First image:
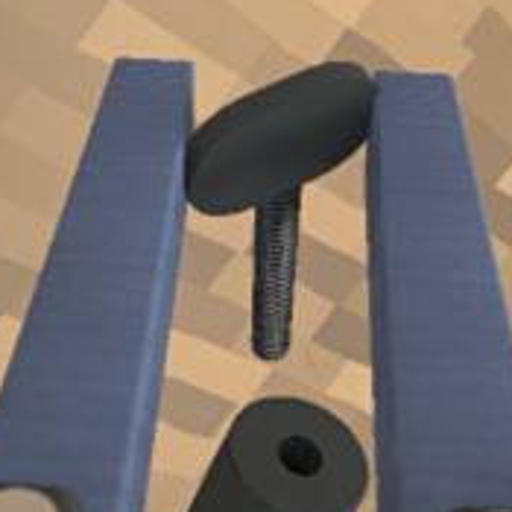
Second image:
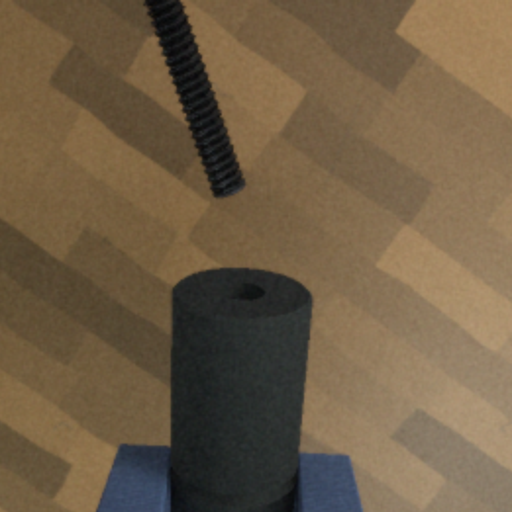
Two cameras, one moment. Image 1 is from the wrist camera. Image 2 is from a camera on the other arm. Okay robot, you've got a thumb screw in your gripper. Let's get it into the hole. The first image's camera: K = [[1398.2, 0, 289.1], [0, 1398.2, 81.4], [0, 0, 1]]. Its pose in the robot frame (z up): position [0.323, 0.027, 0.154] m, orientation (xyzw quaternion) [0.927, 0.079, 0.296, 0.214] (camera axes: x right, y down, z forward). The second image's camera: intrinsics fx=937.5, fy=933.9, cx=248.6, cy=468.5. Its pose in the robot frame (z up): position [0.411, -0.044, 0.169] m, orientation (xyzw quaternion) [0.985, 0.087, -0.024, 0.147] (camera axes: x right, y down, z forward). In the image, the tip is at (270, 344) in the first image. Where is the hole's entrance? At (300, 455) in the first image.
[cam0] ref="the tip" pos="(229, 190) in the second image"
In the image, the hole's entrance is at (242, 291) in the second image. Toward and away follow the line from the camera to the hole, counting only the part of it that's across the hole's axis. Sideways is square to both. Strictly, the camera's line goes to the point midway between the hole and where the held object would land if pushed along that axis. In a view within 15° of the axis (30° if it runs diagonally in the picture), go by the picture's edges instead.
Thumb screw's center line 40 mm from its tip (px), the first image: (283, 95)
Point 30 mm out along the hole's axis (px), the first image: (414, 252)
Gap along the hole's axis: 8.3 mm
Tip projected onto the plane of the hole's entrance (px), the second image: (227, 263)
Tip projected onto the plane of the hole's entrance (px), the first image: (244, 396)

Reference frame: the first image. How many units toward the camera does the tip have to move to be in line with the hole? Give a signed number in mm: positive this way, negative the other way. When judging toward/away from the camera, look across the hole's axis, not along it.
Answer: 3.2

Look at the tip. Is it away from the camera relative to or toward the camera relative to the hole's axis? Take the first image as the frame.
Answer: Away

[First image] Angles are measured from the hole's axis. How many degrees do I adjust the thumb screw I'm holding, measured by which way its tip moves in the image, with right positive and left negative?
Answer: -10°

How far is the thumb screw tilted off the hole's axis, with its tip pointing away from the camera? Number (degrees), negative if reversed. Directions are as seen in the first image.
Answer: 19

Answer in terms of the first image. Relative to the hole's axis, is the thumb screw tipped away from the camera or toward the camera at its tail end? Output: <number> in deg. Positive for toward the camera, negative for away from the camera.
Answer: 19
